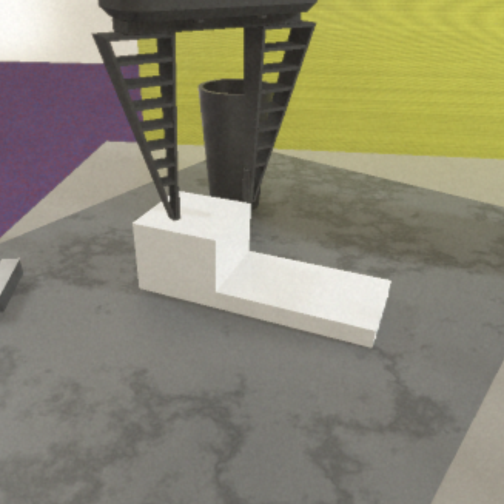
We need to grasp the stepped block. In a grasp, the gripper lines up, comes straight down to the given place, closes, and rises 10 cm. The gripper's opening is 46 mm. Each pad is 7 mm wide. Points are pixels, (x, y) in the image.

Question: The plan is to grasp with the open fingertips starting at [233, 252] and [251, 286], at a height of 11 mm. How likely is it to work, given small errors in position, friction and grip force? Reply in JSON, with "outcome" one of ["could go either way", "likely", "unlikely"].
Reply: {"outcome": "unlikely"}
